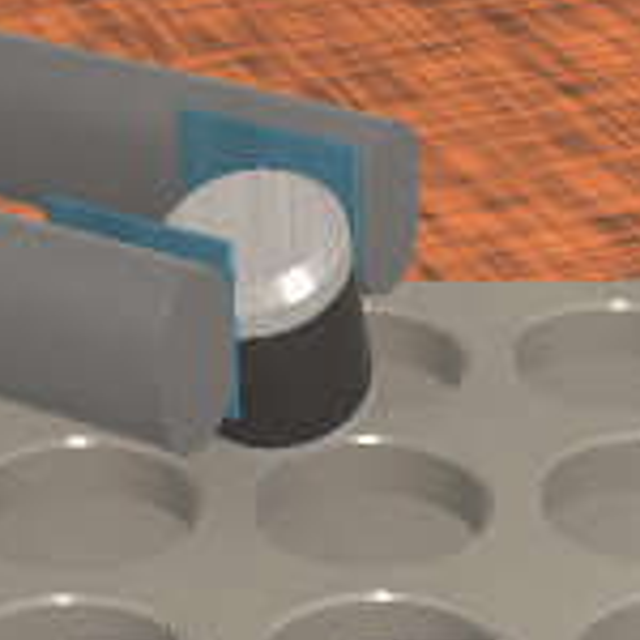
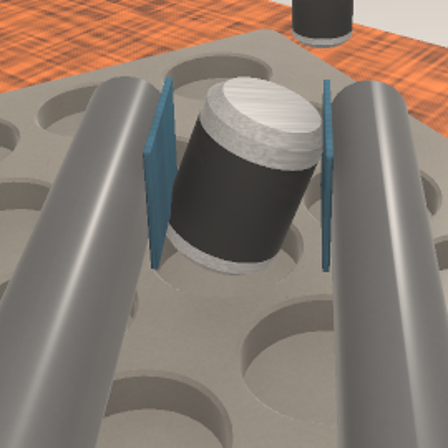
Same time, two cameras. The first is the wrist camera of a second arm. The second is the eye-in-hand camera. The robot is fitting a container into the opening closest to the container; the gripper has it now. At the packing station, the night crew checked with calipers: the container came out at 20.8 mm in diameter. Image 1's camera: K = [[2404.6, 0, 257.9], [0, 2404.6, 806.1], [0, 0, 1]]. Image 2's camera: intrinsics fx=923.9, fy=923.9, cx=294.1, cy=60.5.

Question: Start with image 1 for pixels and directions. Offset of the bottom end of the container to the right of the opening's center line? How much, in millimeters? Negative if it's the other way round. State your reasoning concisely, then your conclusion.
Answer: Bottom at [287, 401], opening at [369, 499]
Gap along the axis ≈ 9.2 mm
Pushed straight in, it lands at [287, 470]
Its miss has a component of 82.4 px left
Scale that way ≈ 8.61 px/mm
Offset = 82.4 / 8.61 = 9.6 mm
So: -9.6
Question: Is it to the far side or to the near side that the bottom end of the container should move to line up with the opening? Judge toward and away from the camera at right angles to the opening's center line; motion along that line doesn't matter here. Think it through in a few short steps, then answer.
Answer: Image 1: bottom at [287, 401], opening at [369, 499]
Image 2: bottom at [216, 242], opening at [226, 246]
Let g be the gap along the axis, d the offset away from image 1's camera, and s the offset to the right in image 1
s ≈ -9.6 mm
In image 1 it looks 10.9 mm out along the axis: 0.85 g + 0.53 d + 0.01 s = 10.9
In image 2 it looks -1.6 mm across the axis (right is positive): -0.91 d - 0.41 s = -1.6
Solving: g = 9.1 mm, d = 6.1 mm
So: Near side
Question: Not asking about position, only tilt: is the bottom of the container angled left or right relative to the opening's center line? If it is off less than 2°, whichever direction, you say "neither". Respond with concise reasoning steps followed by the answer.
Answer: Bottom at [287, 401]
20 mm back along its center line: [259, 279]
If it were straight, that would be at [288, 240]
The difference has a component of 27.1 px left
At about 9.2 px/mm, that's 27.1 / 9.2 = 2.9 mm
Its back end leans asin(2.9 / 20) = 8° that way, so its bottom points right
So: Right
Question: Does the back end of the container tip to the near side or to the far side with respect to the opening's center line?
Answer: Near side
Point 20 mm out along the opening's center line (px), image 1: [373, 343]
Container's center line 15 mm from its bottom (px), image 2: [245, 170]
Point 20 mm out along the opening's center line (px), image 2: [221, 153]
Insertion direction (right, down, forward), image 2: [0.01, 0.91, 0.42]
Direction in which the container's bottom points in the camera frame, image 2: [-0.35, 0.86, 0.36]
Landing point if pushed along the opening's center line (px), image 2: [218, 285]
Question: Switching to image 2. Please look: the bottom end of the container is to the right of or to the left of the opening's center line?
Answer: Left
